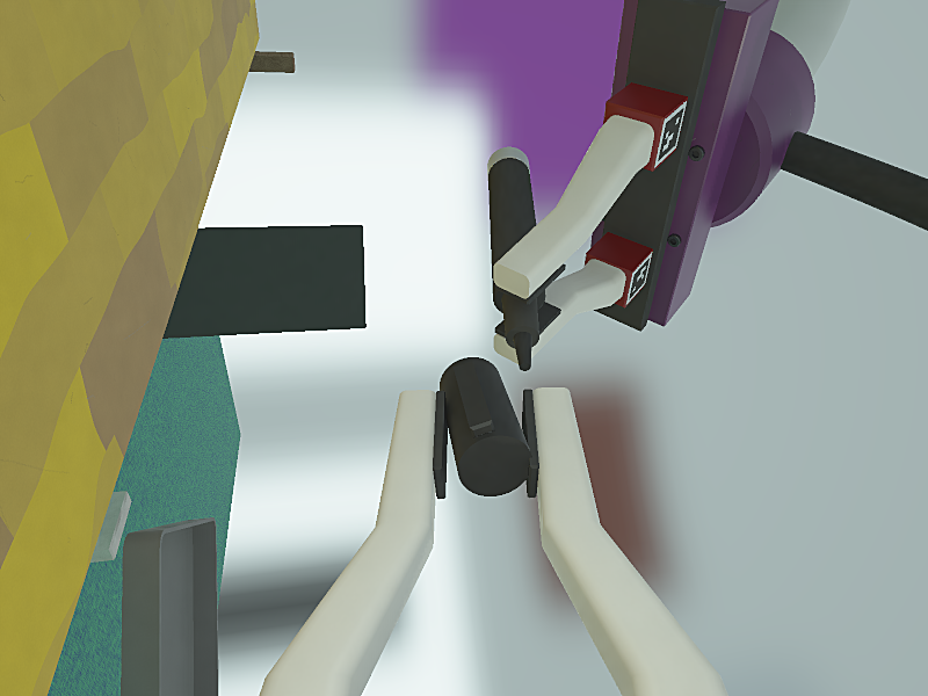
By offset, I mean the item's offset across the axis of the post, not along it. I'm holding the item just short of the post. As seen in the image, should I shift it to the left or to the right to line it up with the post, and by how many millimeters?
To the right, 14 mm
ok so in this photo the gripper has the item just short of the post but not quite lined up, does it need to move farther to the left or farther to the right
farther to the right
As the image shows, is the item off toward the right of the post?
No
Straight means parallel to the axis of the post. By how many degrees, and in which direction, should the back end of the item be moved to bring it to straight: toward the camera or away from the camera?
18°, away from the camera
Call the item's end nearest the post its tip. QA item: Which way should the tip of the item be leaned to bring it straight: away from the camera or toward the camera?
The tip should be leaned 18° toward the camera.
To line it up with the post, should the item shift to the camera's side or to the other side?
the other side
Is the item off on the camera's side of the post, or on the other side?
the camera's side
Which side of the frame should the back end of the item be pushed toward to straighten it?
Left
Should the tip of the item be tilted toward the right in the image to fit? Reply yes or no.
yes
